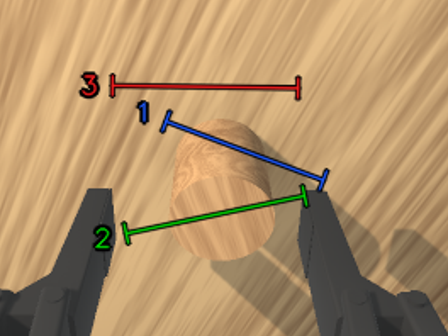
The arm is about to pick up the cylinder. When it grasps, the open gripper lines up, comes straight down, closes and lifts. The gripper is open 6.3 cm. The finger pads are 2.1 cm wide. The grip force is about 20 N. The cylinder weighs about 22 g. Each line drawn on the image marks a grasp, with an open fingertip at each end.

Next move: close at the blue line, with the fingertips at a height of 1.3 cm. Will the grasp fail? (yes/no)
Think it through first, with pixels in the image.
Open fingertips: (166, 121) and (323, 180)
Way in: clear.
The fingers overlap it by 2.5 cm from their tips.
Width at the pads: 3.3 cm
Once gripped, the pads press on it about 15° from head-on.
Weight: about 22 g
Center of mass: (221, 186), 1.2 cm horizontally from the middle of where it's gripped
The pads can hold that.
Answer: no
